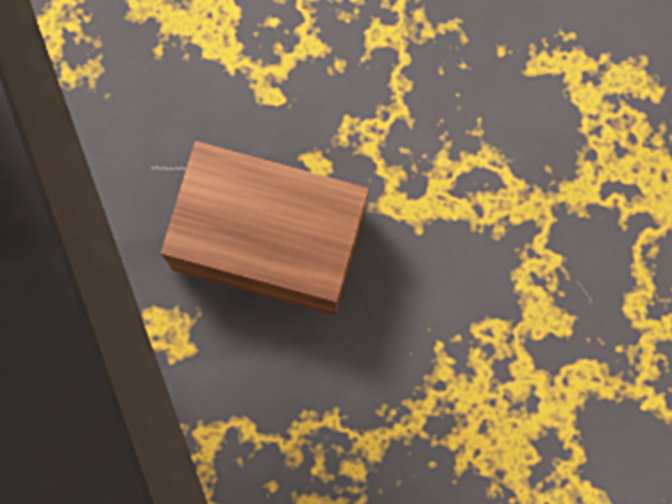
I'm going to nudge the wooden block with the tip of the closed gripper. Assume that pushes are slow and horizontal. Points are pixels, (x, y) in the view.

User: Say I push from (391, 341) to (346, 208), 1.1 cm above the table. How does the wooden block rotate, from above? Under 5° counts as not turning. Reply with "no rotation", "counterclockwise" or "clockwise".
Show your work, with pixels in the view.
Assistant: In the view, it goes mostly up.
The center of mass is at (267, 230).
The push's line passes right of the center of mass.
Pushing up, right of the center of mass, turns it counterclockwise.
Answer: counterclockwise
